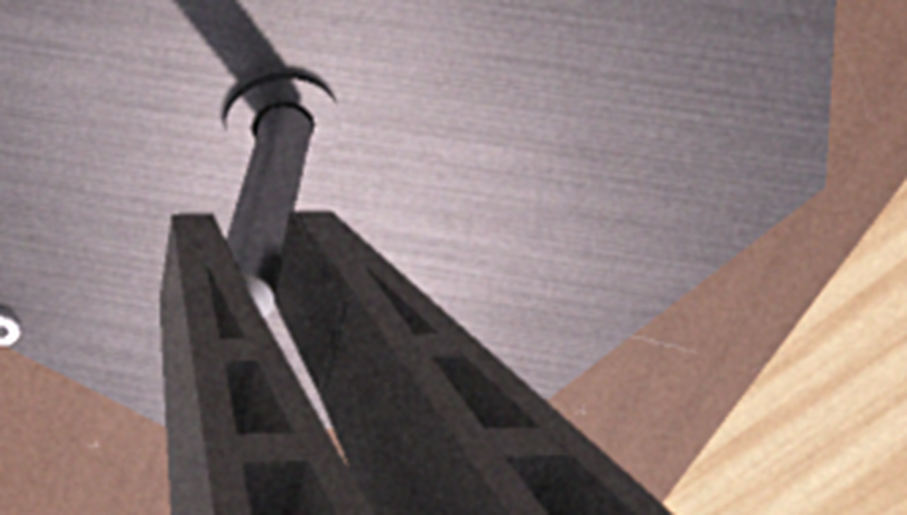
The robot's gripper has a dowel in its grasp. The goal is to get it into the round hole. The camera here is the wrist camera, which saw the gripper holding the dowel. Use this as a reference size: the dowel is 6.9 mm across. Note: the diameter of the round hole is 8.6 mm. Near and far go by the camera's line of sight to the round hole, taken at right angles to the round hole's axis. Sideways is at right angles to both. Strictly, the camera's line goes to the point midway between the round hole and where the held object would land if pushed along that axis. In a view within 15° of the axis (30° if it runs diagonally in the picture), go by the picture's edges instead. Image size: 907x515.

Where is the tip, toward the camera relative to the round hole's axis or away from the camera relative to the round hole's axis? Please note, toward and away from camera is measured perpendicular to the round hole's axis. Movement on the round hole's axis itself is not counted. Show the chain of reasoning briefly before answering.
Tip at [285, 128], round hole at [282, 126]
Gap along the axis ≈ 3.0 mm
Pushed straight in, it lands at [282, 117]
Its miss has a component of 9.2 px toward the camera
Scale that way ≈ 5.88 px/mm
Offset = 9.2 / 5.88 = 1.6 mm
So: toward
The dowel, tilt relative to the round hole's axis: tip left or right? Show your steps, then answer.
Tip at [285, 128]
30 mm back along its center line: [252, 258]
If it were straight, that would be at [326, 271]
The difference has a component of 68.0 px left
At about 8.96 px/mm, that's 68.0 / 8.96 = 7.6 mm
Its back end leans asin(7.6 / 30) = 15° that way, so its tip points right
So: right
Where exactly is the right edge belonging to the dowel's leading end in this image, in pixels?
[311, 126]
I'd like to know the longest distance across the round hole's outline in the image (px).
64 px
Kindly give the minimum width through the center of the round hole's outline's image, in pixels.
50 px
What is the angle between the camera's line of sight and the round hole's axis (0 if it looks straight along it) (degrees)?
35°
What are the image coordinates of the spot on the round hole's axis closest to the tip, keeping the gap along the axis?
[285, 138]
